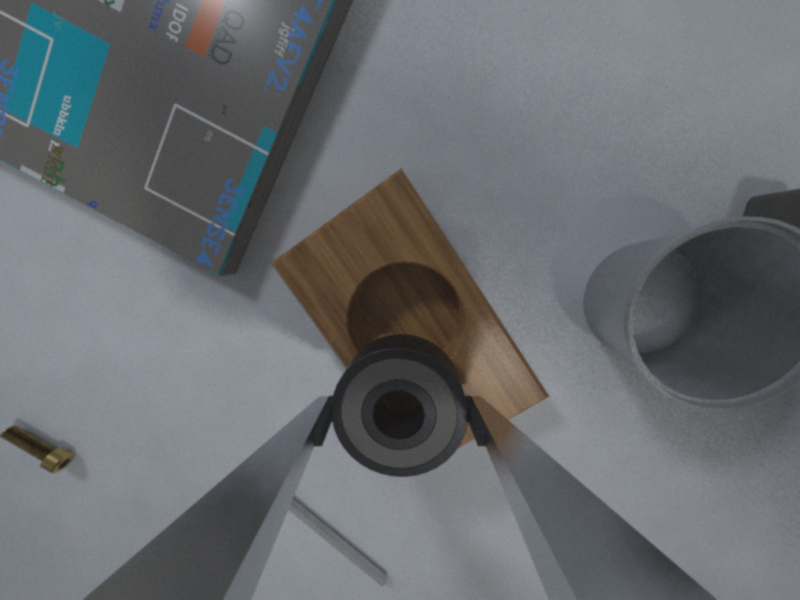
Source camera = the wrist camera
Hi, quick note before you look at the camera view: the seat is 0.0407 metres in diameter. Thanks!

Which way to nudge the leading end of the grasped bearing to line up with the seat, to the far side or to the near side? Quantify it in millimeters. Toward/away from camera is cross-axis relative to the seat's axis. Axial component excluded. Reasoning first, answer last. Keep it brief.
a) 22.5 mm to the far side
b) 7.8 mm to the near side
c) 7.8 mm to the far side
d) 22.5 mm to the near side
Leading end at (401, 391), seat at (405, 322)
Gap along the axis ≈ 6.3 mm
Pushed straight in, it lands at (402, 383)
Its miss has a component of 61.3 px to the far side
Scale that way ≈ 2.72 px/mm
Offset = 61.3 / 2.72 = 22.5 mm
=> d
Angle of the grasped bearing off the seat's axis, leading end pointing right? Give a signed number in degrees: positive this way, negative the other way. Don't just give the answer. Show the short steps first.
Leading end at (401, 391)
10 mm back along its center line: (399, 405)
If it were straight, that would be at (399, 405)
The difference has a component of 0.0 px left
At about 3.25 px/mm, that's 0.0 / 3.25 = 0.0 mm
Its tail end leans asin(0.0 / 10) = 0° that way
=> 0
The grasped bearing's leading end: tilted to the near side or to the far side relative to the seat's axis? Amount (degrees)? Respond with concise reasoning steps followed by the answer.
If it were straight, the grasped bearing would be seen about 25° from end-on
It's seen about 25° from end-on
Its tail end leans 25 - 25 = 0°
=> 0 deg
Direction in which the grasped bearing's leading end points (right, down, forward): [0.06, -0.15, 0.99]
